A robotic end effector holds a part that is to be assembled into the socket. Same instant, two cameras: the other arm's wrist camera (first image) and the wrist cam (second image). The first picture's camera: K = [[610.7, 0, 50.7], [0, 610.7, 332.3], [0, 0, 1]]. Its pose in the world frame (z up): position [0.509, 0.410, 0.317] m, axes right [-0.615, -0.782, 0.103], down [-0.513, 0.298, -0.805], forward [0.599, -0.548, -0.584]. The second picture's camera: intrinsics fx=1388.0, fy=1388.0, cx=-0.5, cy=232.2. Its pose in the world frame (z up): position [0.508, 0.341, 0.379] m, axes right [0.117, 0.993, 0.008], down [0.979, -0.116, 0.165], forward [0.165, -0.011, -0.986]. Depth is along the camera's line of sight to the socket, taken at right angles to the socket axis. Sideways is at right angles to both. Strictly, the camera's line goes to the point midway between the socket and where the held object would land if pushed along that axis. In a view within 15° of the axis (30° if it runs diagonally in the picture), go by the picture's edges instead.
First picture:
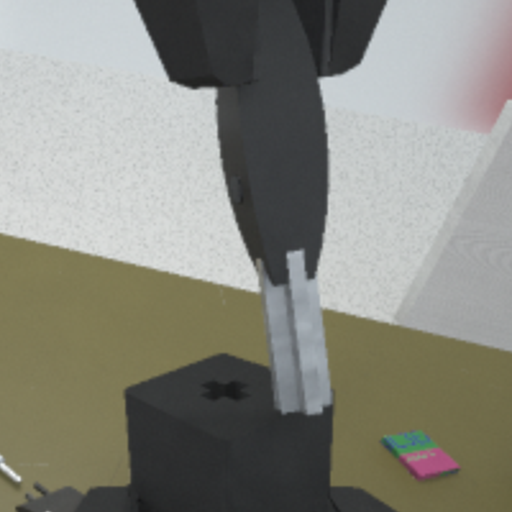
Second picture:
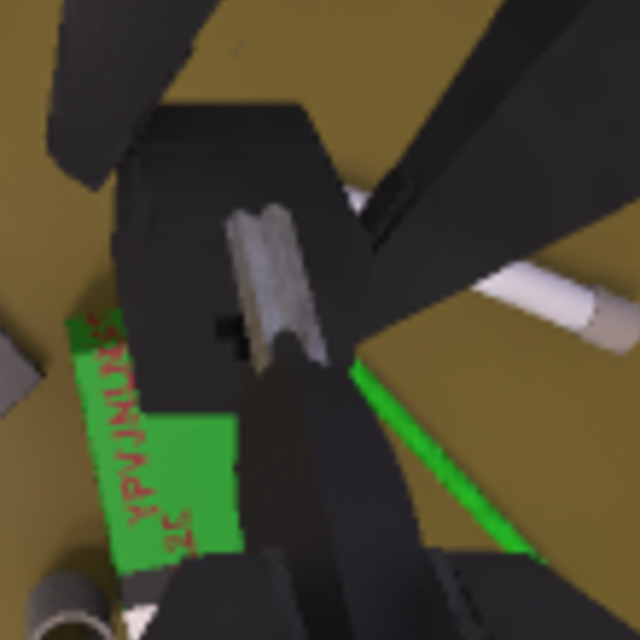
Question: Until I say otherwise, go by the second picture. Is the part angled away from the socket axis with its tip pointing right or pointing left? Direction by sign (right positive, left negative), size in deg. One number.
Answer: 4
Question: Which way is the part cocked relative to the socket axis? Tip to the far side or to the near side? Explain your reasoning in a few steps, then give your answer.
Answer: Tip at (258, 227)
30 mm back along its center line: (337, 567)
If it were straight, that would be at (358, 501)
The difference has a component of 63.6 px to the far side
At about 12.99 px/mm, that's 63.6 / 12.99 = 4.9 mm
Its back end leans asin(4.9 / 30) = 9° that way, so its tip points to the near side
Answer: Near side
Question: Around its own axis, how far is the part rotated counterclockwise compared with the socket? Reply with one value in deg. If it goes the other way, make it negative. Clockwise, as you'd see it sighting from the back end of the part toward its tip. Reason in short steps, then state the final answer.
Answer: Across its tip, its midline runs from (238, 250) to (279, 204)
Matched to the socket, that would run from (254, 253) to (263, 201)
So it's rolled about 29° clockwise
Answer: -29
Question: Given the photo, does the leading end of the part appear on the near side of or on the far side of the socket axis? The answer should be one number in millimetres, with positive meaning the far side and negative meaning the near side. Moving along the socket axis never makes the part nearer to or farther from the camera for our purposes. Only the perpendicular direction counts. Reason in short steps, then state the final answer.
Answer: The second picture: tip at (258, 227), socket at (251, 329)
The first picture: tip at (303, 407), socket at (224, 390)
Let g be the gap along the axis, d the offset away from the second picture's camera, and s the offset to the right in the second picture
s ≈ 2.9 mm
In the second picture it looks -7.0 mm out along the axis: 0.59 g + 0.81 d - 0.02 s = -7.0
In the first picture it looks -1.6 mm out along the axis: 0.91 g + 0.16 d - 0.38 s = -1.6
Solving: g = 1.1 mm, d = -9.4 mm
Answer: -9.4
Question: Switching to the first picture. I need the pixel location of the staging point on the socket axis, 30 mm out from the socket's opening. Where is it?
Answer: (220, 112)
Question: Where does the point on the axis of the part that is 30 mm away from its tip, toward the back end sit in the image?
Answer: (264, 99)
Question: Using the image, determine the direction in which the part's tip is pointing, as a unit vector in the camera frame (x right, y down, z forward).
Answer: [0.19, 0.97, 0.16]
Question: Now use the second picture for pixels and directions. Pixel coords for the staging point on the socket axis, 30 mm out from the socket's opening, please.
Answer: (342, 614)
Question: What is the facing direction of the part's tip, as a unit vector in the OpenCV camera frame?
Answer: [-0.01, -0.65, 0.76]
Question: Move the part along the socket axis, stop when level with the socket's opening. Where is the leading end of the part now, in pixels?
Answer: (255, 220)
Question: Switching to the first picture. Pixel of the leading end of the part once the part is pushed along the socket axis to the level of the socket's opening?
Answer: (303, 417)
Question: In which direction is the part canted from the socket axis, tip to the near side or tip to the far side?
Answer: Near side
